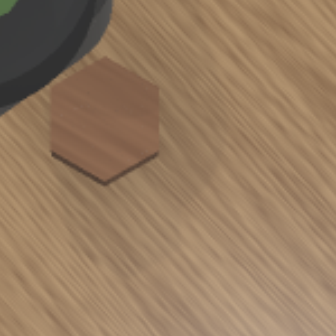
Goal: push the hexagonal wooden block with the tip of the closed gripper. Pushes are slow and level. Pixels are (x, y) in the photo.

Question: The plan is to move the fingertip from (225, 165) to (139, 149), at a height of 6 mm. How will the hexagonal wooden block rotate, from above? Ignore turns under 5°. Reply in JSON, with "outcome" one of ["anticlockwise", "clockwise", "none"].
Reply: {"outcome": "clockwise"}
